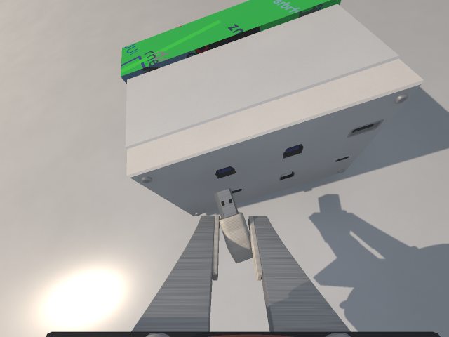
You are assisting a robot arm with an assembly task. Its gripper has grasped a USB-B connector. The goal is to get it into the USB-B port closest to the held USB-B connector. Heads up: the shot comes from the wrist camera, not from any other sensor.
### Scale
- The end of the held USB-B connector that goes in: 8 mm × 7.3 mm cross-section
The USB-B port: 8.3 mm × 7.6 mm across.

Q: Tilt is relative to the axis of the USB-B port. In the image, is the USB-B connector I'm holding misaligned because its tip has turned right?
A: No
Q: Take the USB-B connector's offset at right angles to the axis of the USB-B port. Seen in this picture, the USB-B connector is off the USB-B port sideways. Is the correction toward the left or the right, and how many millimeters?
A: Toward the right, 4 mm
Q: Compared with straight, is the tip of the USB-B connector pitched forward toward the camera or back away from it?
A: The tip is pitched forward toward the camera.
